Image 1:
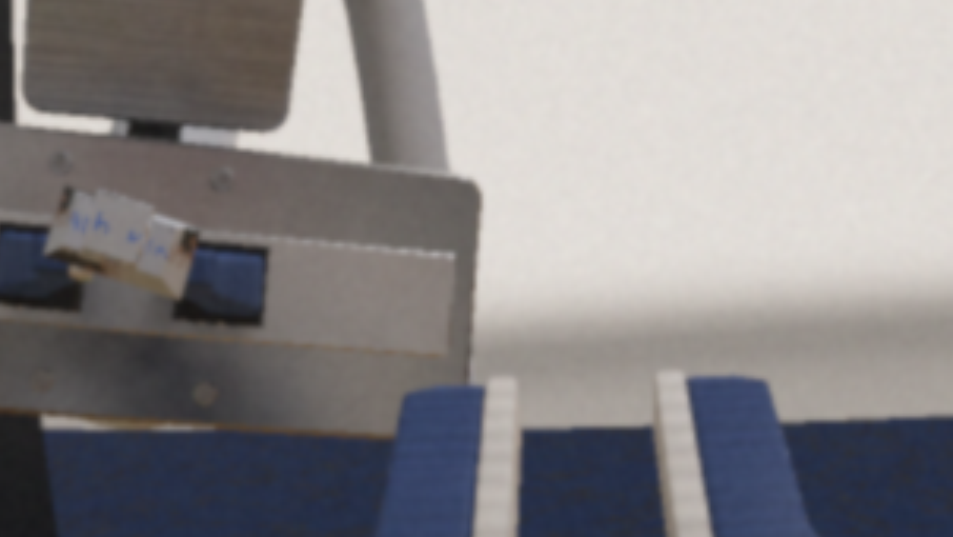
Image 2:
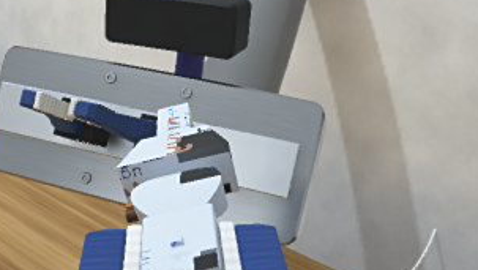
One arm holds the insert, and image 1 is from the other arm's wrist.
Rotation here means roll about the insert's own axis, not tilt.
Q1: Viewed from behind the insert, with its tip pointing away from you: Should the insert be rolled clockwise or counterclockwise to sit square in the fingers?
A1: clockwise
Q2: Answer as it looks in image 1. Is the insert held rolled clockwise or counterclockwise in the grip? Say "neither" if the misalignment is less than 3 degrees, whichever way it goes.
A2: clockwise
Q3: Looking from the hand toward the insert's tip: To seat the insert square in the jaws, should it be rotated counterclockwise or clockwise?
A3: clockwise
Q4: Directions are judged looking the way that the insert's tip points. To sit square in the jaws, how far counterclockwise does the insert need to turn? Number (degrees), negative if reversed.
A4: -12
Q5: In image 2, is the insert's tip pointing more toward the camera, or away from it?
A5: away
